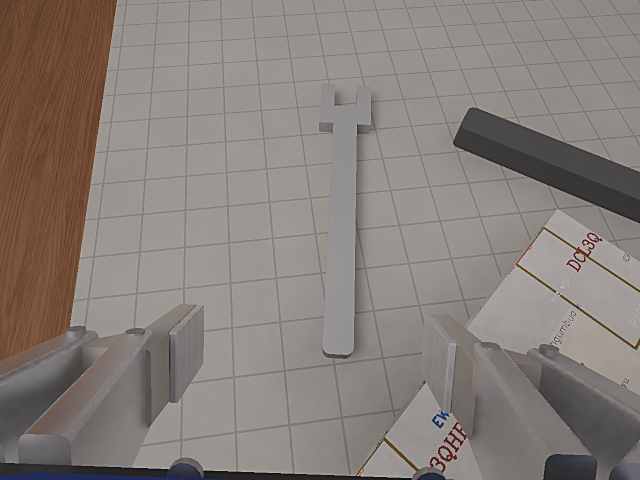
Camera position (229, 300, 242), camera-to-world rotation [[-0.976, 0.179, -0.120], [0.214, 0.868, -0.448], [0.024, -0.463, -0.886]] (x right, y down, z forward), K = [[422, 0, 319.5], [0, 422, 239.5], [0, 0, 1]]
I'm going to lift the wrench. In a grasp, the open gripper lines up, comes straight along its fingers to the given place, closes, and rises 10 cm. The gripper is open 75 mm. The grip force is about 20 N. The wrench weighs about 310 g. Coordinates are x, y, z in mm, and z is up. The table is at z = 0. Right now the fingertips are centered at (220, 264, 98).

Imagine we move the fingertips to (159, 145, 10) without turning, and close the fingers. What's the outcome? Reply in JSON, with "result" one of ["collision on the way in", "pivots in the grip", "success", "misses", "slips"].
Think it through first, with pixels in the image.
Open fingertips: (307, 179) and (419, 184)
Their height above the table: 10 mm
Way in: clear.
The fingers overlap it by 8 mm from their tips.
Width at the pads: 16 mm
Once gripped, the pads press on it head-on.
Weight: about 310 g
Center of mass: (342, 188)
The pads can hold that.
Answer: {"result": "success"}
